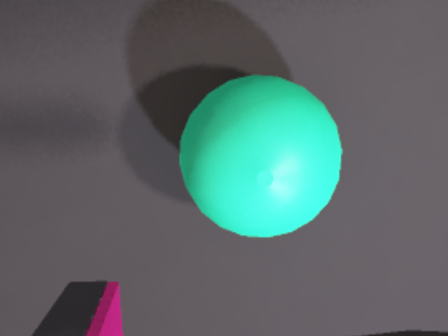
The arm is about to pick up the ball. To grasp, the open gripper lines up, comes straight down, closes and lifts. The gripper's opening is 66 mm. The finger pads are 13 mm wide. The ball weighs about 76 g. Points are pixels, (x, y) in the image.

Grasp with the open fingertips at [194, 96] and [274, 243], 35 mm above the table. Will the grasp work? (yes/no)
yes
